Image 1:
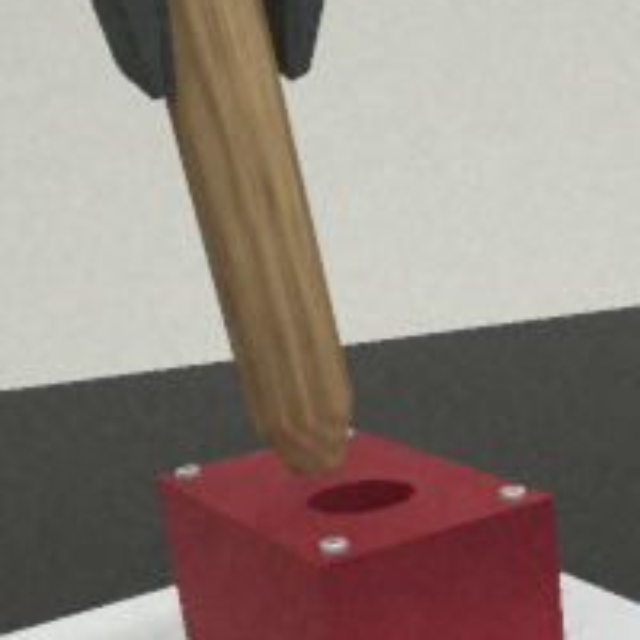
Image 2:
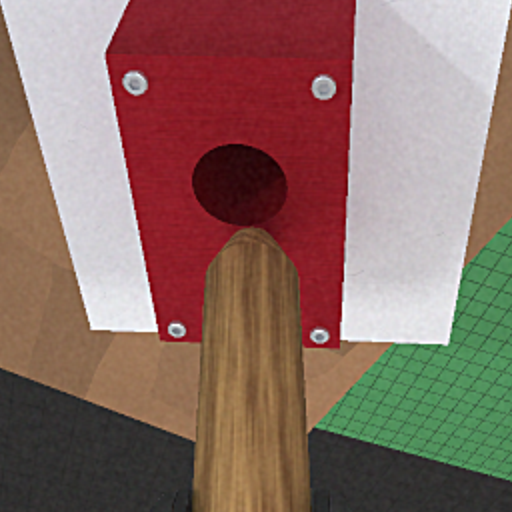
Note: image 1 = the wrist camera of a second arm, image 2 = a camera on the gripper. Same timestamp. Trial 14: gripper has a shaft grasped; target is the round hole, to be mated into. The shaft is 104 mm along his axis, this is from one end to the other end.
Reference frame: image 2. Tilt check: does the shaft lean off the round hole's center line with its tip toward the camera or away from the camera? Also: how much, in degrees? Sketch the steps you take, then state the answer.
If it were straight, the shaft would be seen about 39° from end-on
It's seen about 38° from end-on
Its rear end leans 39 - 38 = 1° toward the camera, so its tip points away from the camera
Answer: 1 degree away
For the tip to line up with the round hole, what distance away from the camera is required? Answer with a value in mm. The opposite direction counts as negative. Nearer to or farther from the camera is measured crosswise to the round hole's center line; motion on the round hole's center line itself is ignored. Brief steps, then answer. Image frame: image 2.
Image 2: tip at (252, 246), round hole at (239, 186)
Image 1: tip at (316, 467), round hole at (361, 496)
Let g be the gap along the axis, d the offset away from image 2's camera, and s the offset to the right in image 2
s ≈ 5.2 mm
In image 2 it looks 12.6 mm out along the axis: 0.58 g + 0.81 d - 0.02 s = 12.6
In image 1 it looks 7.0 mm out along the axis: 0.96 g + 0.28 d - 0.07 s = 7.0
Solving: g = 3.9 mm, d = 12.9 mm
Answer: -12.9
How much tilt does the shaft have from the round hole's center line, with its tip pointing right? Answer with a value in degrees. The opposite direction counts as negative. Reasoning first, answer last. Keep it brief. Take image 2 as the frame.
Tip at (252, 246)
50 mm back along its center line: (251, 408)
If it were straight, that would be at (225, 409)
The difference has a component of 26.2 px right
At about 5.16 px/mm, that's 26.2 / 5.16 = 5.1 mm
Its rear end leans asin(5.1 / 50) = 6° that way, so its tip points left
Answer: -6
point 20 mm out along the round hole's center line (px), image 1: (348, 397)
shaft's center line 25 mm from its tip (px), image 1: (287, 348)
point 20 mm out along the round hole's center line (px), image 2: (228, 243)
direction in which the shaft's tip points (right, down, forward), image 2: [-0.03, -0.76, 0.65]
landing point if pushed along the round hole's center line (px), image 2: (253, 235)
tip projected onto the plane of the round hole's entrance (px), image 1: (319, 485)
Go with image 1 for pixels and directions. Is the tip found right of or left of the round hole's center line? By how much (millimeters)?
8.0 mm left
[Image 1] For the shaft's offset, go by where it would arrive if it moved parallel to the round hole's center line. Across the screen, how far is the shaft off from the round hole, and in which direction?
8.0 mm to the left
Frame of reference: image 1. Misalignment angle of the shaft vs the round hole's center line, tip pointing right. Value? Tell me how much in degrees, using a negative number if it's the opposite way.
5
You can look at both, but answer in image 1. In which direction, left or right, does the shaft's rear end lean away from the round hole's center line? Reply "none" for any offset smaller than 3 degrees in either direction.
left
